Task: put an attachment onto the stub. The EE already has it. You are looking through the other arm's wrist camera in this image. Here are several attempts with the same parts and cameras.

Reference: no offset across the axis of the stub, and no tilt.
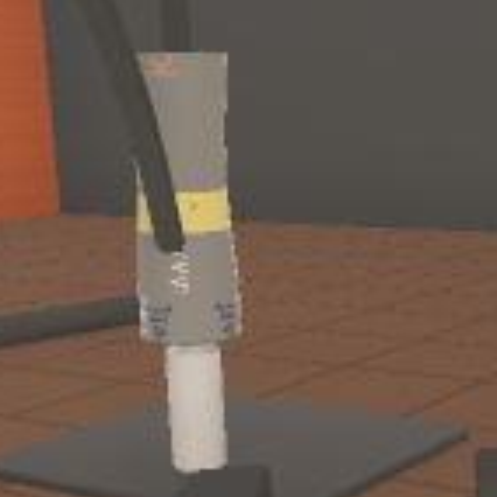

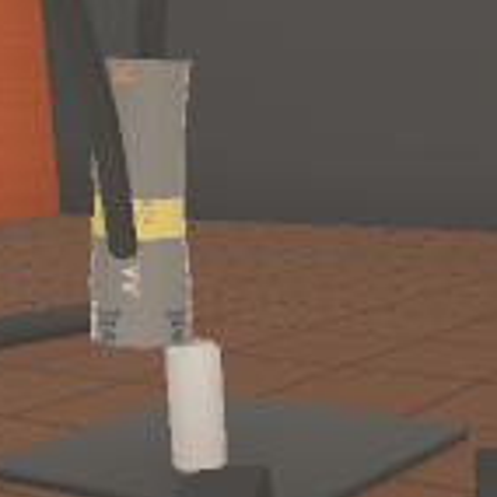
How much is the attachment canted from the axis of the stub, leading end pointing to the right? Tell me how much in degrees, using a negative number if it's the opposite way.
-3

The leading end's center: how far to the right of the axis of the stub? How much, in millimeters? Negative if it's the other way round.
-11.2

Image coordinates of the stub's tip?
[192, 342]

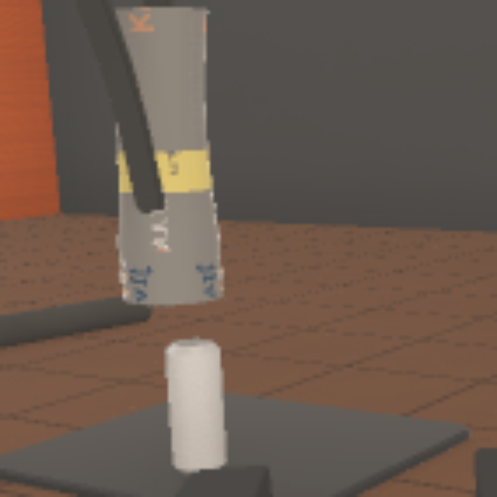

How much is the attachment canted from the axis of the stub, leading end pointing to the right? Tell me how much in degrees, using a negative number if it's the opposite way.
0

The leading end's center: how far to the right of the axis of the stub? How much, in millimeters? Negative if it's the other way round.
-3.5

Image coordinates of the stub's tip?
[192, 342]

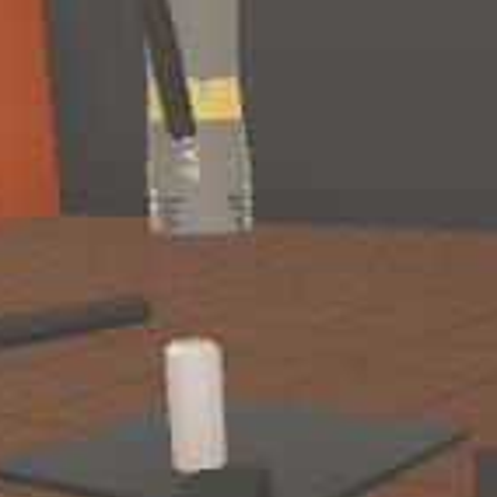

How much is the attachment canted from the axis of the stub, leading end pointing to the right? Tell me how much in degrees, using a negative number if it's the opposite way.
0

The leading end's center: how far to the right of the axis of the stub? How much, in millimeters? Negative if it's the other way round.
3.7

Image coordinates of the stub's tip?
[192, 342]

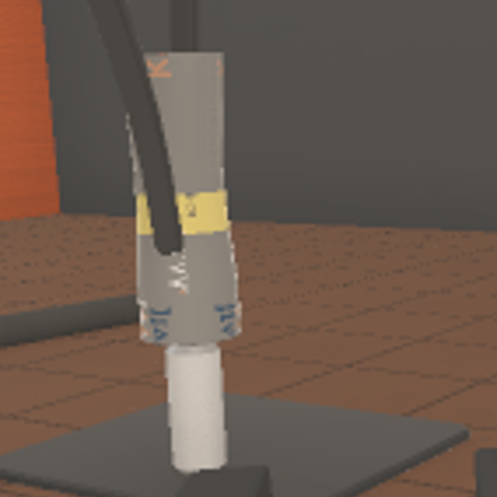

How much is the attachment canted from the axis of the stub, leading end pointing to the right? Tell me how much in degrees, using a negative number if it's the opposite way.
1

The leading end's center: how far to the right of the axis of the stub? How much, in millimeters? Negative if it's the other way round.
0.0

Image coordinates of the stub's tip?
[192, 342]

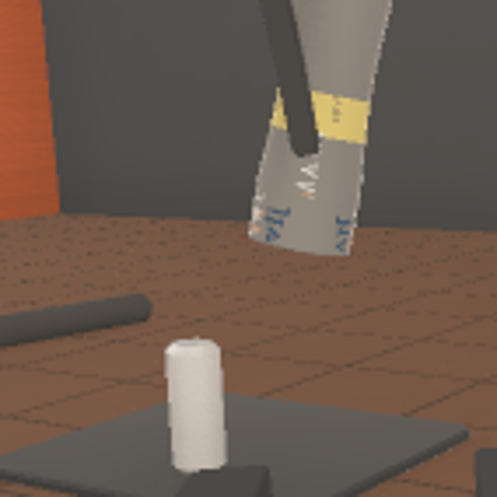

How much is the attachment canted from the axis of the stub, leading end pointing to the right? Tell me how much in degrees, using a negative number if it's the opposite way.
-12

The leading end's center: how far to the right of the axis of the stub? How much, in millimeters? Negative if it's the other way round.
24.4

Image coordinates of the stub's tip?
[192, 342]

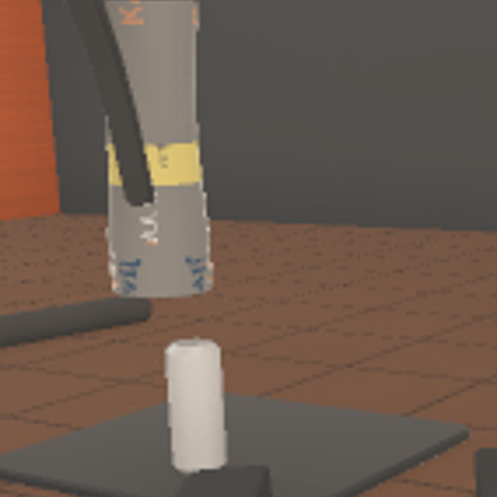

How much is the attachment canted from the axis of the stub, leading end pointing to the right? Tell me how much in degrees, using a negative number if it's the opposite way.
0

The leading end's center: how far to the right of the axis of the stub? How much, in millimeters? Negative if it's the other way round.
-5.8

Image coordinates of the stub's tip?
[192, 342]
